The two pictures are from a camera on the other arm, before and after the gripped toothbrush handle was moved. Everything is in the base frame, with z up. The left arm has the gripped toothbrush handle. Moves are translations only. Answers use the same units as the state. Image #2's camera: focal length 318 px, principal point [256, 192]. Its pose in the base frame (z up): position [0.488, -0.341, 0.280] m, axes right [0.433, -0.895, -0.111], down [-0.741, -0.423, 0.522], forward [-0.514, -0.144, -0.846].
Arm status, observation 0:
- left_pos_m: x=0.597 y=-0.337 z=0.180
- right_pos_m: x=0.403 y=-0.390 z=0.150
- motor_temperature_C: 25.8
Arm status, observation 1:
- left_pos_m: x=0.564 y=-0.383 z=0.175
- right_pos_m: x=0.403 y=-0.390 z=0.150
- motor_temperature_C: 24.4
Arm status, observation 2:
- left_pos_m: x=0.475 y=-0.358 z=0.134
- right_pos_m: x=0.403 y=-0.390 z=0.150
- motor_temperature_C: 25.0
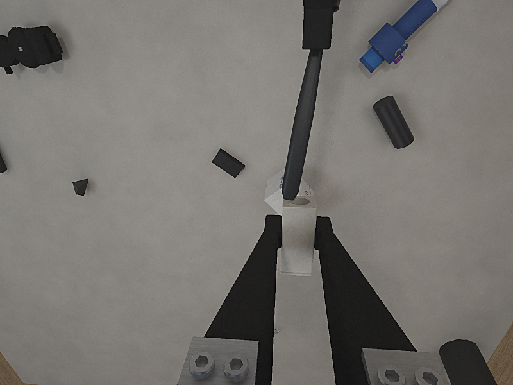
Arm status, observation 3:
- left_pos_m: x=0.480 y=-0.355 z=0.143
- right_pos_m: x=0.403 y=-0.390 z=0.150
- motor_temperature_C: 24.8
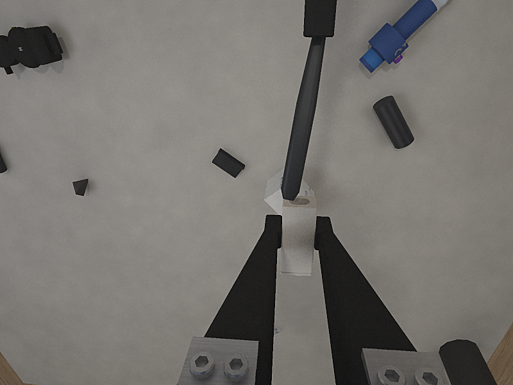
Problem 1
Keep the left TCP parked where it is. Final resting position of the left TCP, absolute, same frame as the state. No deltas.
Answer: x=0.480 y=-0.355 z=0.143
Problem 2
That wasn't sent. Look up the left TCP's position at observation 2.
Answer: x=0.475 y=-0.358 z=0.134
